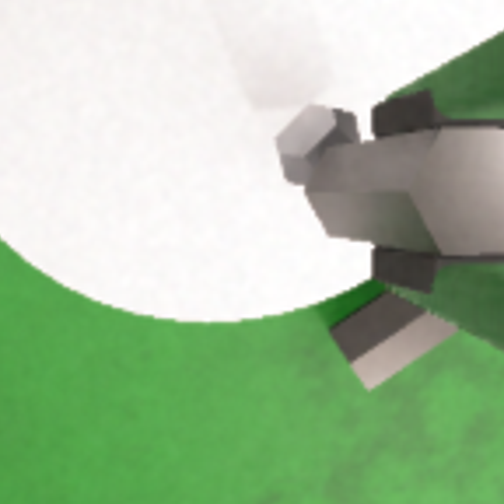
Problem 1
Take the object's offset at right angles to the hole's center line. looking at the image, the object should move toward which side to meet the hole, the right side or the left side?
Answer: the left side

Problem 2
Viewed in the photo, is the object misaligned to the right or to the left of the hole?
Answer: Right

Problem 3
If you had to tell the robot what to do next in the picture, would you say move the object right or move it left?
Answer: I'd say move it left.

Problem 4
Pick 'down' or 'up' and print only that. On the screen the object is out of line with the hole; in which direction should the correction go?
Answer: up

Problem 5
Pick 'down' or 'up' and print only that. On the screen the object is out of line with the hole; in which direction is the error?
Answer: down

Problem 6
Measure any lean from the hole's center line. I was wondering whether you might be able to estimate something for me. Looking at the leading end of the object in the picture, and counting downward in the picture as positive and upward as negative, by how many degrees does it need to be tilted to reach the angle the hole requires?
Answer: -23°

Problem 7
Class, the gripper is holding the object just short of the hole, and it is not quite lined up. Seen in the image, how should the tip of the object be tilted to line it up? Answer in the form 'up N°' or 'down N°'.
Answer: up 23°

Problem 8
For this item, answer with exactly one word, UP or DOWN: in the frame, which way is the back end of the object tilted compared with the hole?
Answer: UP

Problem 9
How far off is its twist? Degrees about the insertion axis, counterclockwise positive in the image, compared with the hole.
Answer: +11
